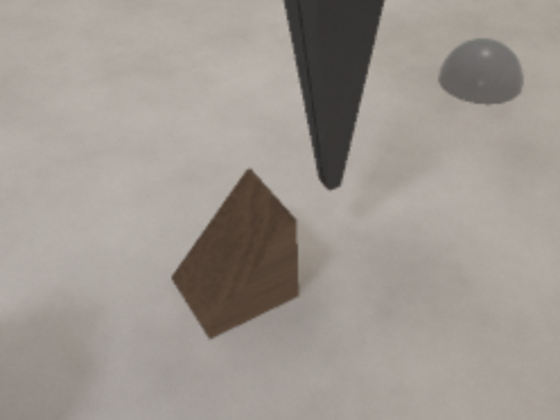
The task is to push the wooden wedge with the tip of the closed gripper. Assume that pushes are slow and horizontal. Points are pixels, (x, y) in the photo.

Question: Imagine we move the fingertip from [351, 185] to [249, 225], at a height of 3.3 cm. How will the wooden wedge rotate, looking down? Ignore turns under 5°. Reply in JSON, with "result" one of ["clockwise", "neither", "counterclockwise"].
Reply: {"result": "neither"}
